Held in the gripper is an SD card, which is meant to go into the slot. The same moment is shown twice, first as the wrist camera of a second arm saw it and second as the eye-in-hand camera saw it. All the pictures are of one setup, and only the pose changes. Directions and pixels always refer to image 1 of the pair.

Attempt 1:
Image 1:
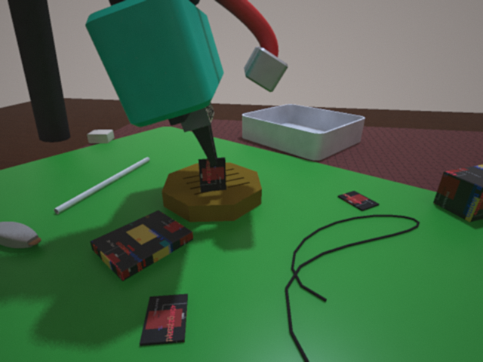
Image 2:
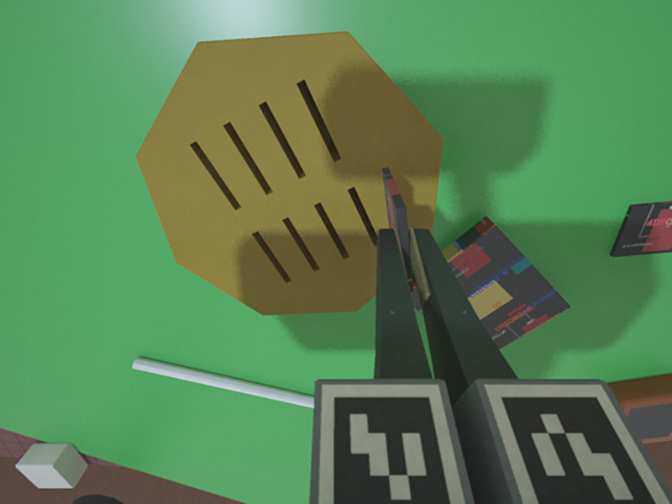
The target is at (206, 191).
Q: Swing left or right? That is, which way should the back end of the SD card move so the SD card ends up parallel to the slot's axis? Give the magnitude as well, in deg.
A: right, 1°
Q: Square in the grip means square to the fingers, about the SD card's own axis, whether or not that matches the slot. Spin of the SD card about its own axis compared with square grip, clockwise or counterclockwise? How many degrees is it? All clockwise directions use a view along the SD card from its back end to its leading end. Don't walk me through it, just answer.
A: counterclockwise, 12°
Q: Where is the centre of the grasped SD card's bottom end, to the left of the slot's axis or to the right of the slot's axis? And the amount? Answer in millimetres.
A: right, 6.7 mm
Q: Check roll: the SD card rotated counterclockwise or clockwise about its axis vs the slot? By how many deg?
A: clockwise, 14°
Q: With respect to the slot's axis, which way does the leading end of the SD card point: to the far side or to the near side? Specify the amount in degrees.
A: near side, 2°
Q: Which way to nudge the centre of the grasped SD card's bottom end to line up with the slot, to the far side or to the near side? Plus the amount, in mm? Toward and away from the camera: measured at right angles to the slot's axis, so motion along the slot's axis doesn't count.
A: far side, 7.9 mm
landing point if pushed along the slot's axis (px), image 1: (213, 195)
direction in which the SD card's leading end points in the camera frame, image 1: [0.02, 0.91, 0.41]

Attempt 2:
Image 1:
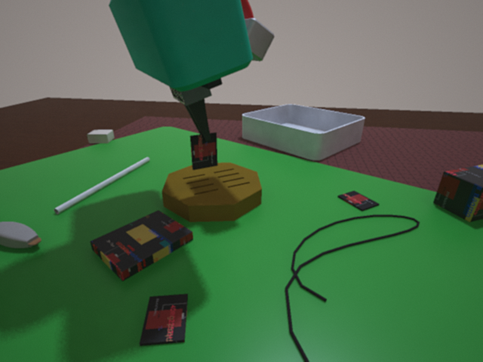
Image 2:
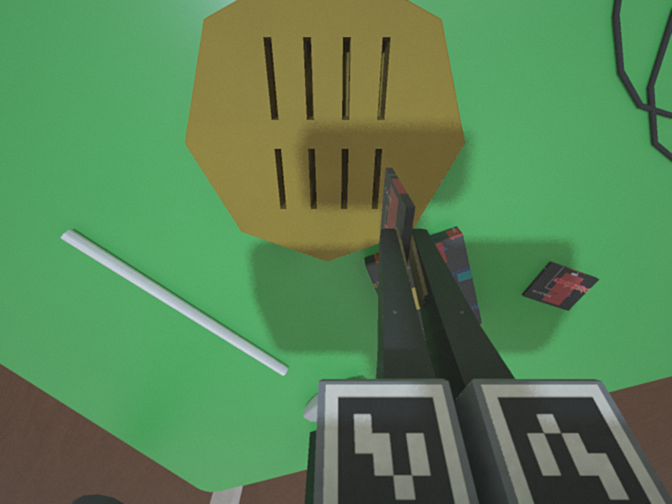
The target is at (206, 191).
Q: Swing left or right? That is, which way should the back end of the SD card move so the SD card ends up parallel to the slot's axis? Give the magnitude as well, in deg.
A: 0°
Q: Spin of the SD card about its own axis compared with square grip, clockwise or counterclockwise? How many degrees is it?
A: 0°
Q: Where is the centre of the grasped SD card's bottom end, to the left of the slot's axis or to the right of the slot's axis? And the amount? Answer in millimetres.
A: 0.0 mm
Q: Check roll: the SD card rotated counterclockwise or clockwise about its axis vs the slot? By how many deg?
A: 0°
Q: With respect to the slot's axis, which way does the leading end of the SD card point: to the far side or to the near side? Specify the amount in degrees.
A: 0°
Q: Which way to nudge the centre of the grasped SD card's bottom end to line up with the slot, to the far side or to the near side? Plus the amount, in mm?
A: 0.0 mm
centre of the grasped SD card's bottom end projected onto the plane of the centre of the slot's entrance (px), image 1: (206, 191)
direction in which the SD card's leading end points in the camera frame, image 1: [0.00, 0.90, 0.43]

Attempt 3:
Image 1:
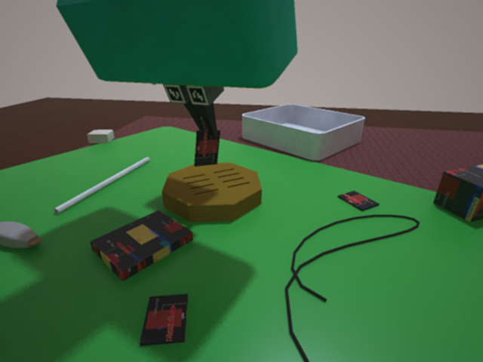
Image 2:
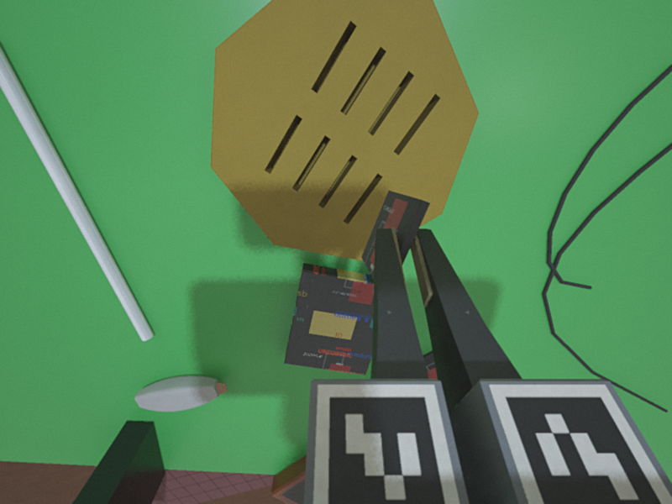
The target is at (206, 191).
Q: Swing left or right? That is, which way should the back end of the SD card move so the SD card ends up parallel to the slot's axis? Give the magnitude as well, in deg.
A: left, 7°
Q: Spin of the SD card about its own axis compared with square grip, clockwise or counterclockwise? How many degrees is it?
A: clockwise, 21°
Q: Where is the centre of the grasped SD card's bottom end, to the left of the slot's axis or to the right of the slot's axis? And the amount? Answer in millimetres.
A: right, 0.8 mm
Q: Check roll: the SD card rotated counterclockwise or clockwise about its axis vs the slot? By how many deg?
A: counterclockwise, 13°
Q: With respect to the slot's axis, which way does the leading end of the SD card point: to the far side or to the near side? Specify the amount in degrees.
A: near side, 6°
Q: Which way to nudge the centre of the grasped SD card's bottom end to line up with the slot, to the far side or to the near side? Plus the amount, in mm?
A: far side, 2.2 mm
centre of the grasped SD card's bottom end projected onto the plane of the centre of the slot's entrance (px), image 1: (207, 192)
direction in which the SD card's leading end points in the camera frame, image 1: [-0.11, 0.94, 0.32]

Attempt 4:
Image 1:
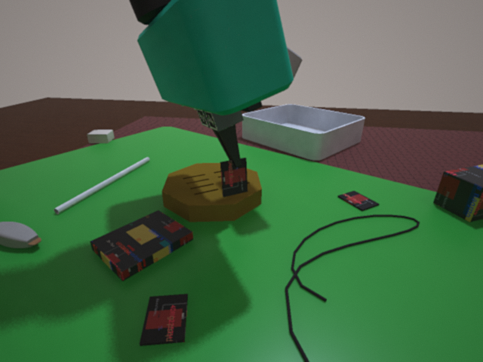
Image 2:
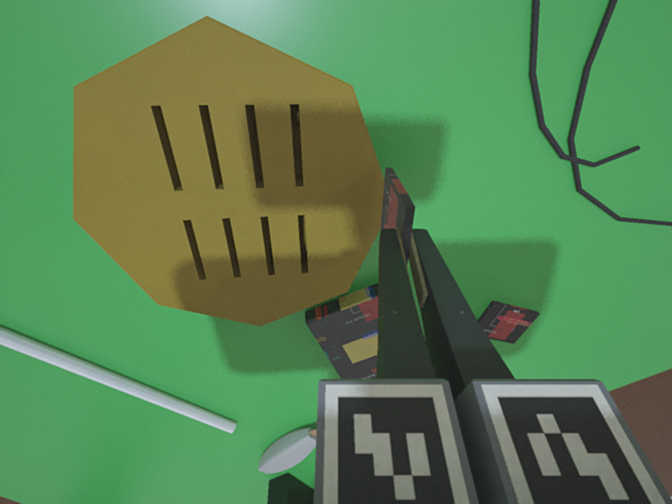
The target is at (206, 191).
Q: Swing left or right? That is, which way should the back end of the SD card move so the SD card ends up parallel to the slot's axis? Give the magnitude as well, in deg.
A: right, 2°
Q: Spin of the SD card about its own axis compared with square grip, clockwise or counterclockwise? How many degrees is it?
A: 0°
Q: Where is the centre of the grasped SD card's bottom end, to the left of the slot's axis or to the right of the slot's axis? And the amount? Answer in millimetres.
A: right, 26.7 mm
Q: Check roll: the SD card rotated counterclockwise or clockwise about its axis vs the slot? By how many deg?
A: 0°
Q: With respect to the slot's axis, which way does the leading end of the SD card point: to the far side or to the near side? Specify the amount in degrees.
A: near side, 6°
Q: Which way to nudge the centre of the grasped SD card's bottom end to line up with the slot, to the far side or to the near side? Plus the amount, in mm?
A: far side, 19.2 mm
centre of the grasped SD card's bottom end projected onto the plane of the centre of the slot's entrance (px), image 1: (235, 200)
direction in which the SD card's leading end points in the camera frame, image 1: [0.05, 0.94, 0.34]
